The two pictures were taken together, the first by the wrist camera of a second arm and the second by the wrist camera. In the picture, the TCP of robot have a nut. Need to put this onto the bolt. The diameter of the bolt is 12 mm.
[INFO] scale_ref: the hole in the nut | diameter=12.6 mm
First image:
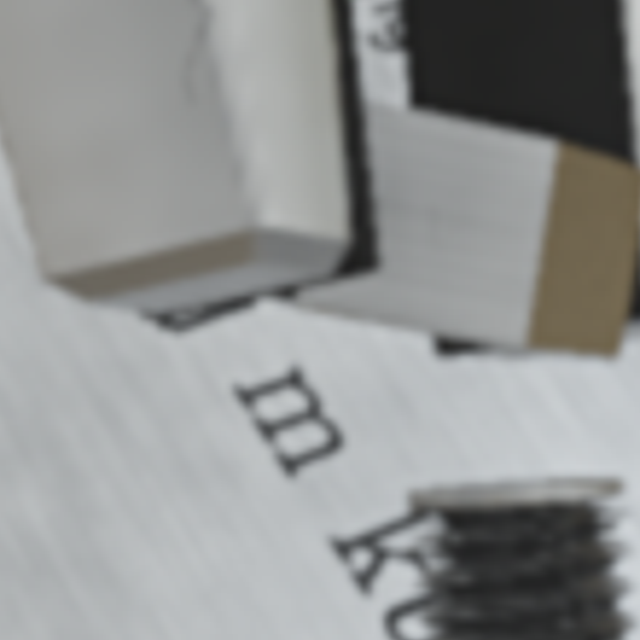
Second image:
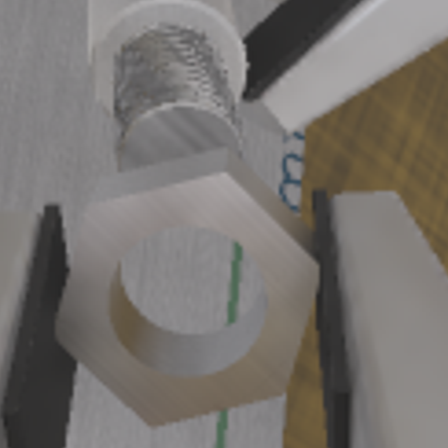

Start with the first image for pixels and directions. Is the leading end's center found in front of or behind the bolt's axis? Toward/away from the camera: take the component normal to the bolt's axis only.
Behind

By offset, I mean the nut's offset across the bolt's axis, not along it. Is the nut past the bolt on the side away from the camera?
Yes

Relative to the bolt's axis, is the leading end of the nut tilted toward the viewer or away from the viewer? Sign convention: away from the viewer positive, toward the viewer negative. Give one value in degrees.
5

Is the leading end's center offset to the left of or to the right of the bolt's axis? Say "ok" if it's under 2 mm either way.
Left

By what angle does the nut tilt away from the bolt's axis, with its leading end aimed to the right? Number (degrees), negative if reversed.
-14

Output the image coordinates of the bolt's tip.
[516, 483]

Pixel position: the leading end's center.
[412, 323]

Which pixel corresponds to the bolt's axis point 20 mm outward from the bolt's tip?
[480, 83]

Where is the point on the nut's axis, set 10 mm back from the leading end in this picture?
[441, 128]

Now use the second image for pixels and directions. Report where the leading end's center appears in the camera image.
[193, 265]

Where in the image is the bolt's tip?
[182, 161]

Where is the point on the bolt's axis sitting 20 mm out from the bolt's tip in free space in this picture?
[199, 272]

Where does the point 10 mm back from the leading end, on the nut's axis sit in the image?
[188, 301]

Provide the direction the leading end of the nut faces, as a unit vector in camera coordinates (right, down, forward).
[-0.10, -0.21, 0.97]

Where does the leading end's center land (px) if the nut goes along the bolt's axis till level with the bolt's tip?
[186, 219]

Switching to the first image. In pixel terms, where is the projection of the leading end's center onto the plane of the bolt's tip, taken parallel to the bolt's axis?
[428, 486]

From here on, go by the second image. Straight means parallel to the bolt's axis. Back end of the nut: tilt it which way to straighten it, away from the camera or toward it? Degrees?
Away from the camera, 14°

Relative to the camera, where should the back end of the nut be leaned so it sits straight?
Away from the camera
